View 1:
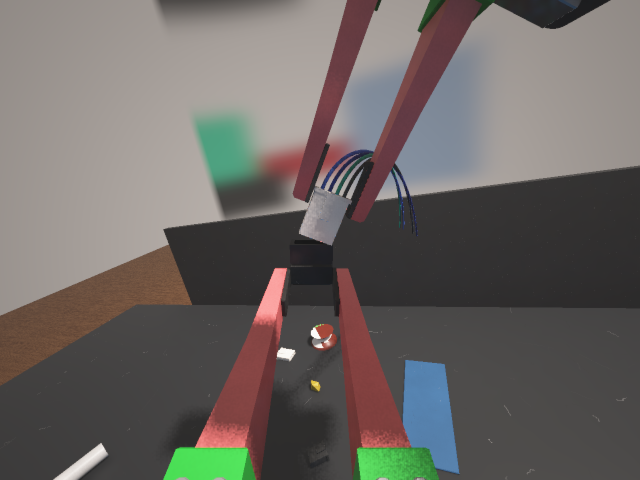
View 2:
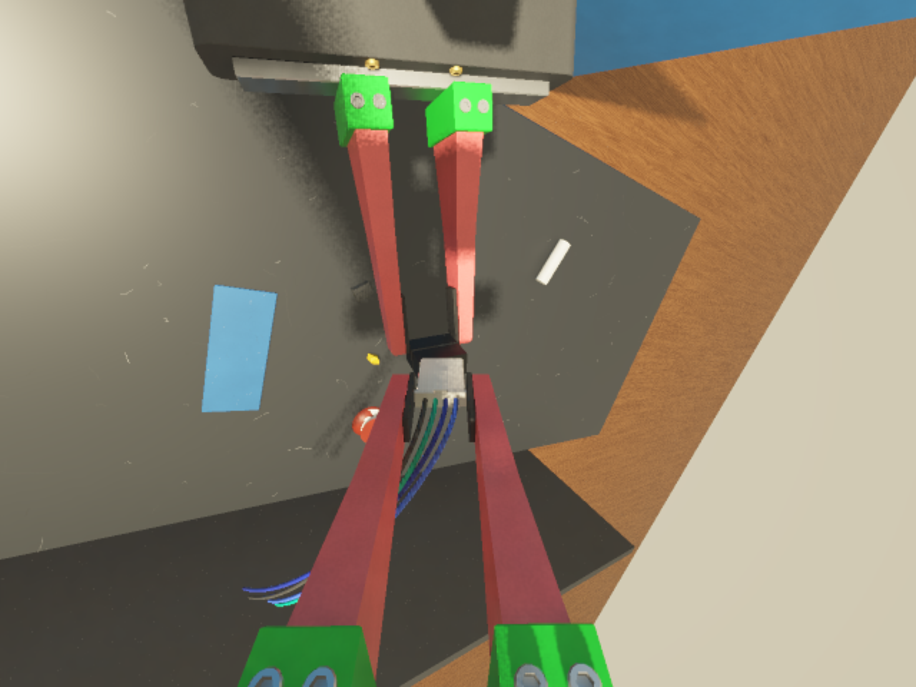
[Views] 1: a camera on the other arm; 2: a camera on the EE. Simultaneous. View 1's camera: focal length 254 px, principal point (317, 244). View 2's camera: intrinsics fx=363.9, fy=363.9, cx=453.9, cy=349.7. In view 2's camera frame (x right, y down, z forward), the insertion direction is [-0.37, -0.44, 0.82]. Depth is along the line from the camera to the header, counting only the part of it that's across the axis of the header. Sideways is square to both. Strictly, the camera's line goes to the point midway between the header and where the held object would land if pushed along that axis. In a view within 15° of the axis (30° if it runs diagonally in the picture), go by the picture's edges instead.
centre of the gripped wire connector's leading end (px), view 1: (315, 238)
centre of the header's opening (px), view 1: (311, 241)
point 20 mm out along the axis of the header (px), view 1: (311, 208)
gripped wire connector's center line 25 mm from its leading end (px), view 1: (331, 196)
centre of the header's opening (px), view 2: (443, 368)
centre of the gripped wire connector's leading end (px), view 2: (441, 364)
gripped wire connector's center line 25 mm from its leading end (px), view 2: (440, 396)
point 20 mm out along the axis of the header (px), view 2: (459, 390)
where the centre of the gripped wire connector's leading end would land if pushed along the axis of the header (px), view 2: (439, 360)
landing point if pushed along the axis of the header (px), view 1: (315, 244)
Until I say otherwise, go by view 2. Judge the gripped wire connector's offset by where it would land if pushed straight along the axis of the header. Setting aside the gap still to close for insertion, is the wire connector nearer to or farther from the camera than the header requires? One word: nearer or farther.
nearer
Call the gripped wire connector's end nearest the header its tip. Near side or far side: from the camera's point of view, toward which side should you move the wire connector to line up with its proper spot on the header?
Far side
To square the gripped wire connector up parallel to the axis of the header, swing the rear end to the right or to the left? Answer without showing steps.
right
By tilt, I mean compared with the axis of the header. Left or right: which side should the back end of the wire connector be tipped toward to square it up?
Right
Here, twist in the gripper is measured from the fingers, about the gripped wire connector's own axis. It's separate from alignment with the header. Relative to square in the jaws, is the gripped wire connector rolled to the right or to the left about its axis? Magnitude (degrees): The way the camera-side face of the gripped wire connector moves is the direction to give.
0 degrees
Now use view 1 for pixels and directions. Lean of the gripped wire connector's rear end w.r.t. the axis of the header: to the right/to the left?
right
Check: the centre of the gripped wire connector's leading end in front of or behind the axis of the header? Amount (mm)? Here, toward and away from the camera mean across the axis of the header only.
in front, 4.7 mm
